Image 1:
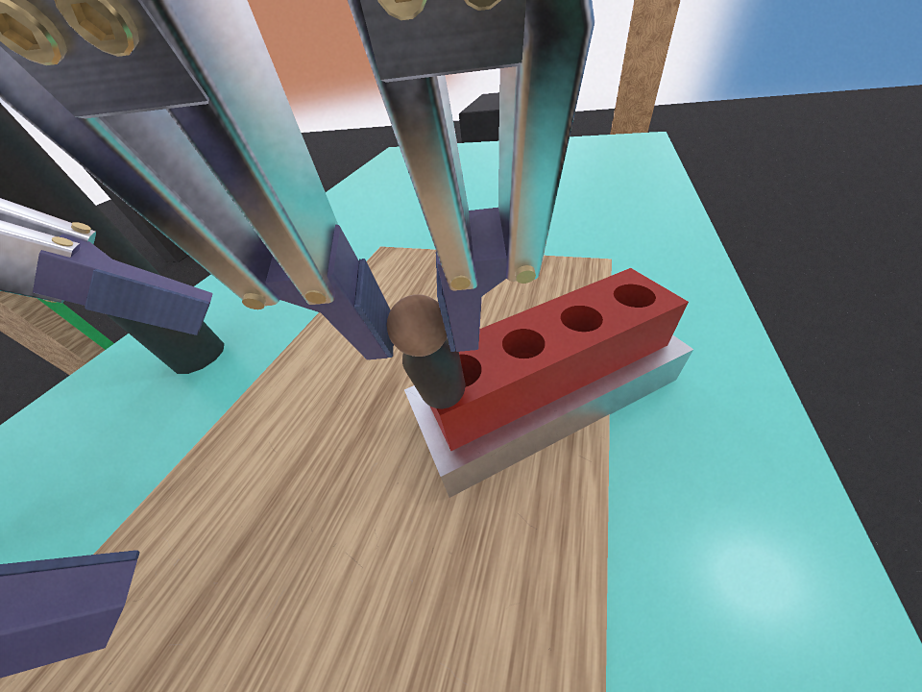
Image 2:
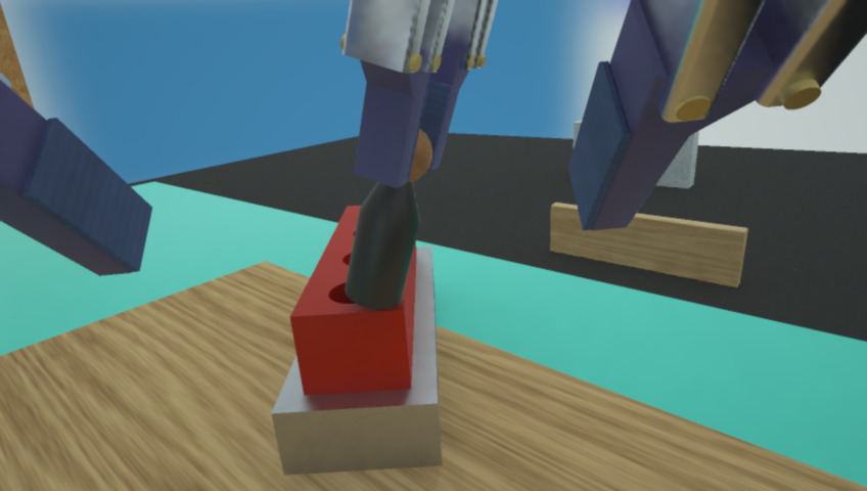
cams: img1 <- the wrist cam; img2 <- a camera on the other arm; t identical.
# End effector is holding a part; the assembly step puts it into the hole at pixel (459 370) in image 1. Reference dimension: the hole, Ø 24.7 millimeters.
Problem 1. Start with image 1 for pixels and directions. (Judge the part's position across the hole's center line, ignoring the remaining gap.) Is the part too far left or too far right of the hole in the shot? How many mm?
Left, 10.9 mm
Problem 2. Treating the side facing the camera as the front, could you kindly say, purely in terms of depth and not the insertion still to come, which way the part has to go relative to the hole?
Toward the back
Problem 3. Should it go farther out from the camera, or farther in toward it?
Farther out from the camera, 11.9 mm.
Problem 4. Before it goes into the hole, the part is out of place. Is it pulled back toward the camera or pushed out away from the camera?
Pulled back
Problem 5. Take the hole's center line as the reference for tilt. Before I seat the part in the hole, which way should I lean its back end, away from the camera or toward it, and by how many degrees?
Away from the camera, by 18 degrees.
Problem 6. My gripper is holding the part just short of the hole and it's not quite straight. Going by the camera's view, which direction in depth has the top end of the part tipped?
Toward the camera
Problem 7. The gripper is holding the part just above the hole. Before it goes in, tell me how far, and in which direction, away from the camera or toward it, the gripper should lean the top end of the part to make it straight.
18 degrees, away from the camera
